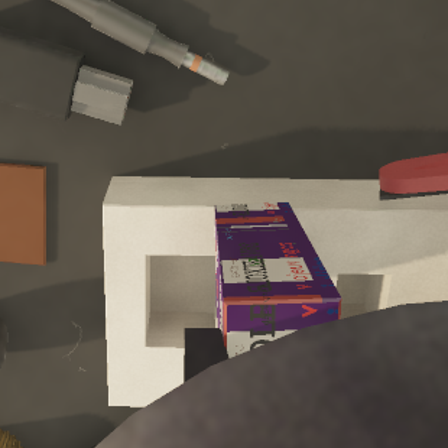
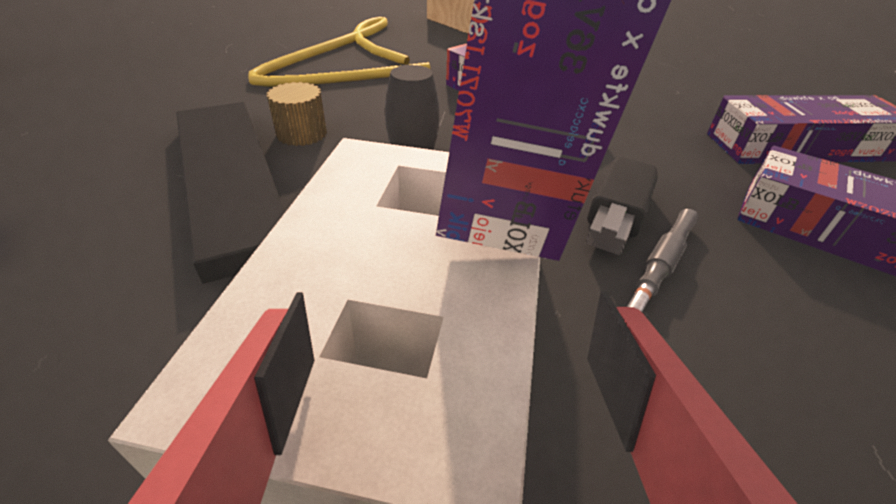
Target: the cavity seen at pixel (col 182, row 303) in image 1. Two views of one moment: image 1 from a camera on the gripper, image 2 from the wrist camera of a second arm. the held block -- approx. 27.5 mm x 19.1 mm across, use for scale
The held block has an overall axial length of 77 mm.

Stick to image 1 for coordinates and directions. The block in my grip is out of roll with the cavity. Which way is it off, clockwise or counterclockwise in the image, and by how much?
Counterclockwise, by 3°.
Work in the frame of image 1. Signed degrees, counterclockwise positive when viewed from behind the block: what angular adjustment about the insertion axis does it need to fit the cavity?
-3
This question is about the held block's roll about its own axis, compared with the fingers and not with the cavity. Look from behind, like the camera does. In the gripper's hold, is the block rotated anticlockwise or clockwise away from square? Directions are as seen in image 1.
It's rotated anticlockwise by 3 degrees.
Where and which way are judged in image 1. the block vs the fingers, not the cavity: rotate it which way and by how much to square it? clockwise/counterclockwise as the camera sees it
clockwise, 3°
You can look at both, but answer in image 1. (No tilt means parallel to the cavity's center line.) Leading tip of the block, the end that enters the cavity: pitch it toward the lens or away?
Toward the lens
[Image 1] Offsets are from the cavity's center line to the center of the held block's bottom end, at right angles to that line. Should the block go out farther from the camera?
Yes
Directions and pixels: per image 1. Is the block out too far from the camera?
No
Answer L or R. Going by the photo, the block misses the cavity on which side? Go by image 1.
R
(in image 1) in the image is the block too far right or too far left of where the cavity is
too far right
